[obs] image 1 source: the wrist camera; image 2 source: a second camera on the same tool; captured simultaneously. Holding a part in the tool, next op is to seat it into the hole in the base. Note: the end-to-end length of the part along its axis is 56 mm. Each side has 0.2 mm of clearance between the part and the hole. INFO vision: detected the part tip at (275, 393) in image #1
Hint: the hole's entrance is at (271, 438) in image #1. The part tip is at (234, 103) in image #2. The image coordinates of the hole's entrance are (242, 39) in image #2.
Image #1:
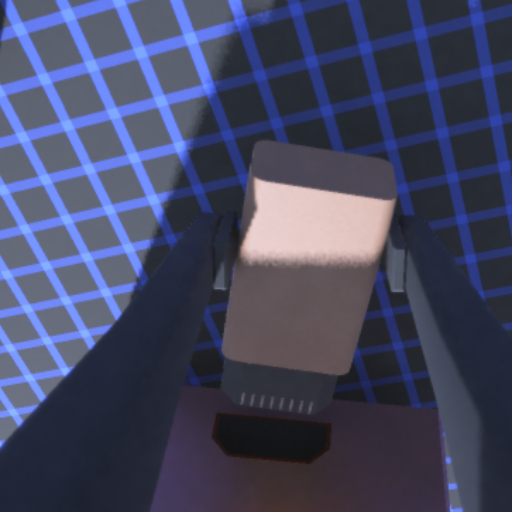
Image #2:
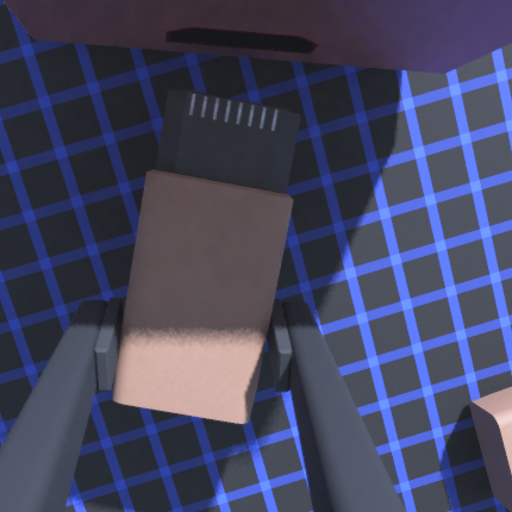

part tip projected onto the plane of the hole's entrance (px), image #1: (274, 425)
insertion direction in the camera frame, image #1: [-0.05, 0.81, 0.58]
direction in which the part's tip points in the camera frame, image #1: [-0.17, 0.80, 0.58]
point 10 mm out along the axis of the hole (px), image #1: (272, 406)
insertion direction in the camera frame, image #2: [0.06, -0.98, -0.17]
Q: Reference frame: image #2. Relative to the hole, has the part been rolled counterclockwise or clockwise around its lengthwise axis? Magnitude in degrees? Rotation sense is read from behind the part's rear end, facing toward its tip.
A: counterclockwise, 3°
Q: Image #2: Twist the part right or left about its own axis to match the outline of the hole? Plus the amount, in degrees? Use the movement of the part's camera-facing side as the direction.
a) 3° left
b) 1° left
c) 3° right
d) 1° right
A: c
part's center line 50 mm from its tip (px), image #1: (318, 196)
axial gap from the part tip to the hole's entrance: 9.8 mm
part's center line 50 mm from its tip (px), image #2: (186, 373)
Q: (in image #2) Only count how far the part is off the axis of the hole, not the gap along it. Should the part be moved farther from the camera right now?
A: No
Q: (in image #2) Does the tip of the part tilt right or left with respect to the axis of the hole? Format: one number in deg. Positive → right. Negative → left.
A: 7
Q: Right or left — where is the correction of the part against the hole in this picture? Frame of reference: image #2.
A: Right
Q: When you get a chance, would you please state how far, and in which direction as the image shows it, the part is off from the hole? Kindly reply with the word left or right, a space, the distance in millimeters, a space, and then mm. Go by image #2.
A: left 0.6 mm
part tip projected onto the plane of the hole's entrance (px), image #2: (238, 44)
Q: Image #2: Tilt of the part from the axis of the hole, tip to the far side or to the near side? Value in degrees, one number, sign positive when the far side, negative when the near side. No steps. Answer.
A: 0
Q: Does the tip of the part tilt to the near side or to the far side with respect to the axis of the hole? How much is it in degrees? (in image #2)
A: 0°
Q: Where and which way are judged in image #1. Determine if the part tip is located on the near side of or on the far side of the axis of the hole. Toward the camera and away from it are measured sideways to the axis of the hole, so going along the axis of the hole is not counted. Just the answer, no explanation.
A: far side
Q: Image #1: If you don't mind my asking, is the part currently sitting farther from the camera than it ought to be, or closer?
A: farther
